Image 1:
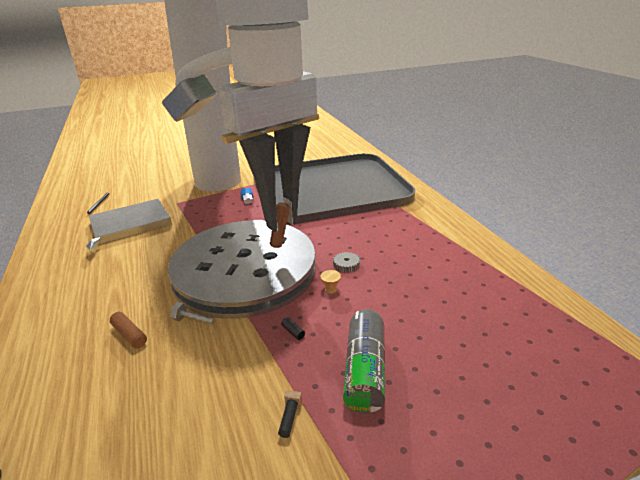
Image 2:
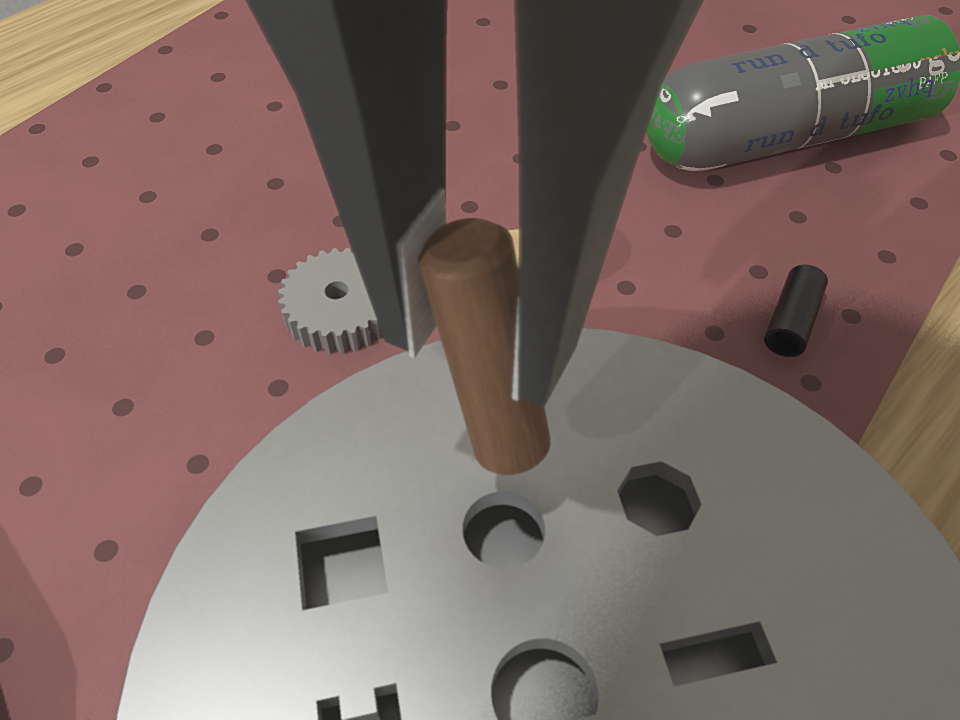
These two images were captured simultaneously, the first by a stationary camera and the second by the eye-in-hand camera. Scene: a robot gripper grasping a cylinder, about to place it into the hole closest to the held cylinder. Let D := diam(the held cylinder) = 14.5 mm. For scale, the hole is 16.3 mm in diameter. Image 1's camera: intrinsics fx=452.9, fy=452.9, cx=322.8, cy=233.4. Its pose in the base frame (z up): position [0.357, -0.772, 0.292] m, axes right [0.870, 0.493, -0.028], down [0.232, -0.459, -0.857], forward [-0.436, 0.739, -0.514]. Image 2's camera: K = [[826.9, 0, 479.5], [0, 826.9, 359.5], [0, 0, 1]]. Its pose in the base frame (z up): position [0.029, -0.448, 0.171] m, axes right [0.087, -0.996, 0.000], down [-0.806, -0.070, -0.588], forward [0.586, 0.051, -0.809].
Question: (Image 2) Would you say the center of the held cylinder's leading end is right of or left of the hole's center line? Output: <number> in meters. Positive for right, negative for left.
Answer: 0.0009
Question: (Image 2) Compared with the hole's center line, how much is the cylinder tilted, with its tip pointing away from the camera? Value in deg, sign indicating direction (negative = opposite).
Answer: -10
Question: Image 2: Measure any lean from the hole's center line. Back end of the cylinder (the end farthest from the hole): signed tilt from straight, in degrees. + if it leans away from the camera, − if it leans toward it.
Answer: 10°
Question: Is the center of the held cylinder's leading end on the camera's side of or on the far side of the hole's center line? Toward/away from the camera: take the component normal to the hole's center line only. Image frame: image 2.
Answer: far side
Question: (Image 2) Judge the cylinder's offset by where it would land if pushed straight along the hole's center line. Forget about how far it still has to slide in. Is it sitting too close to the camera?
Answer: No
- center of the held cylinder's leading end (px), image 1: (275, 246)
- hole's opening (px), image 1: (270, 255)
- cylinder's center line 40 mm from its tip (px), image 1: (282, 212)
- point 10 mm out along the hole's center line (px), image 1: (269, 247)
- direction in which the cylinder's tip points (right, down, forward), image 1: [-0.21, 0.88, 0.42]
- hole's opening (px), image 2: (503, 528)
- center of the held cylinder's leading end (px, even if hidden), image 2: (513, 450)
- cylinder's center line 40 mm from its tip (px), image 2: (473, 284)
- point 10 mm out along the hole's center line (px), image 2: (505, 506)
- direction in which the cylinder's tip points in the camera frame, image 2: [0.18, 0.72, 0.67]
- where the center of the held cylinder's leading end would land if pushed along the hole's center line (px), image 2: (510, 488)
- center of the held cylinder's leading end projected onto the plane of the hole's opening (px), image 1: (276, 258)
